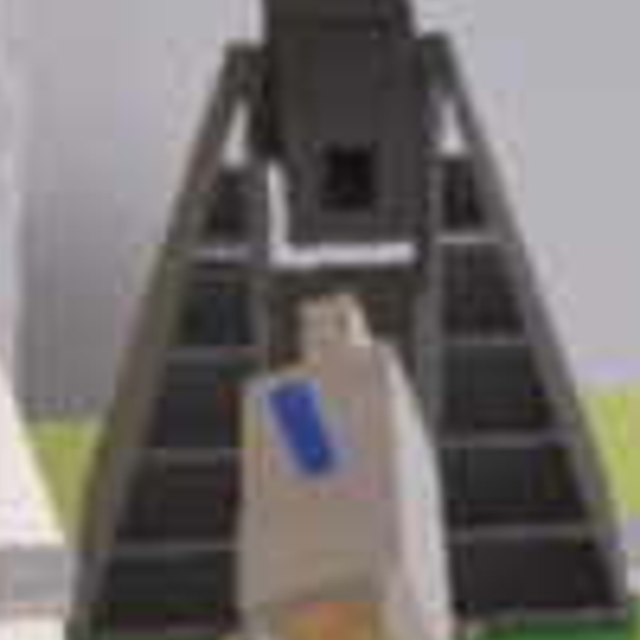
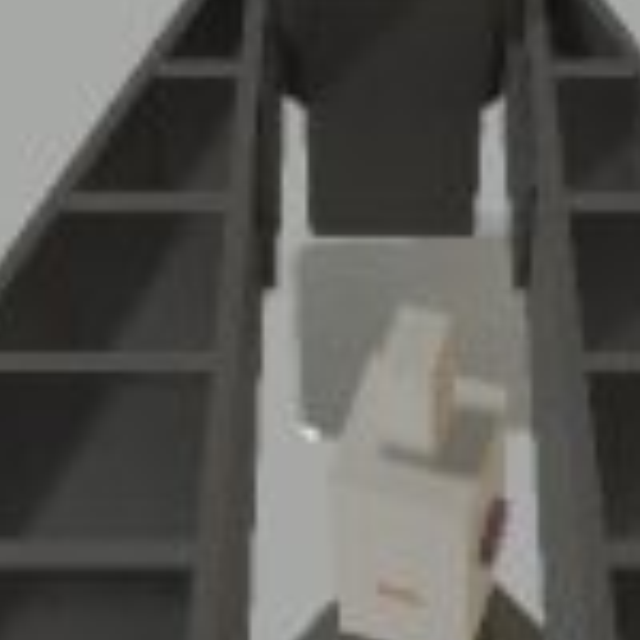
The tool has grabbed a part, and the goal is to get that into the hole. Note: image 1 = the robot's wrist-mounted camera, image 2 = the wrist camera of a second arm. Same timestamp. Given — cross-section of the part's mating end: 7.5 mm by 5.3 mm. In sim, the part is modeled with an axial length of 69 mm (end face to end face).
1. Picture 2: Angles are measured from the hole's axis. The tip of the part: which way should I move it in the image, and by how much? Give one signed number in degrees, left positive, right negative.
-1.5°
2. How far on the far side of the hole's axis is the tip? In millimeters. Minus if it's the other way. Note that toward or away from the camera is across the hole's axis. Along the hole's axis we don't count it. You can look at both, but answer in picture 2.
-5.9
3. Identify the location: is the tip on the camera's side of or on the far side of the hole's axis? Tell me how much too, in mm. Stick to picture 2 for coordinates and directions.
Camera's side, 5.9 mm
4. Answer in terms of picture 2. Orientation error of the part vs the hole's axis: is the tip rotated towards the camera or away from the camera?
Towards
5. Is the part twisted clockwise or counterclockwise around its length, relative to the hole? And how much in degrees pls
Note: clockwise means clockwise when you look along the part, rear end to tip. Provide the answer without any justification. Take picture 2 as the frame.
Counterclockwise, 17.7°
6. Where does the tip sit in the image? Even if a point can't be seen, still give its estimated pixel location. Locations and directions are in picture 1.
(338, 326)
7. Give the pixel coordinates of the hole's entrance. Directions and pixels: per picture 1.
(349, 179)
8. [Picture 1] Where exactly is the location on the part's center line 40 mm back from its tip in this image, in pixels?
(346, 562)
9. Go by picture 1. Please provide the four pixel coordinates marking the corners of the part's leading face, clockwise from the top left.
(302, 304), (350, 289), (373, 347), (325, 362)
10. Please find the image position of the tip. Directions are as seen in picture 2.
(416, 340)
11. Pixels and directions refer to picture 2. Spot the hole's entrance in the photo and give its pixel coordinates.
(392, 162)
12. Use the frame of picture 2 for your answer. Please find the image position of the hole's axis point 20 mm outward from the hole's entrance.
(391, 292)
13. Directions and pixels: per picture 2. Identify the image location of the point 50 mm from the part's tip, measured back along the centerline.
(422, 578)
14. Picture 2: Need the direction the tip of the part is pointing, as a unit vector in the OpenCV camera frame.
[-0.03, -0.68, -0.73]
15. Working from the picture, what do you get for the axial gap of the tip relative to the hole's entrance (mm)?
19.4 mm
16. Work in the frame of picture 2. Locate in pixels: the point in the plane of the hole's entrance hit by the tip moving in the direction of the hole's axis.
(419, 215)
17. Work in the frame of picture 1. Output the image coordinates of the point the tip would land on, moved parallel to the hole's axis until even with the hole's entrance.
(329, 227)
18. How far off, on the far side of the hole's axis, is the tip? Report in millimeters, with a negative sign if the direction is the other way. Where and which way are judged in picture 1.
+5.8
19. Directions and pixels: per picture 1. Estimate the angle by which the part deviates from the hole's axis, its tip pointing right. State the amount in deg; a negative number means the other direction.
+1.4
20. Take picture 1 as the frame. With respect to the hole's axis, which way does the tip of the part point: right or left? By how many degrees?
Right, 1.4°
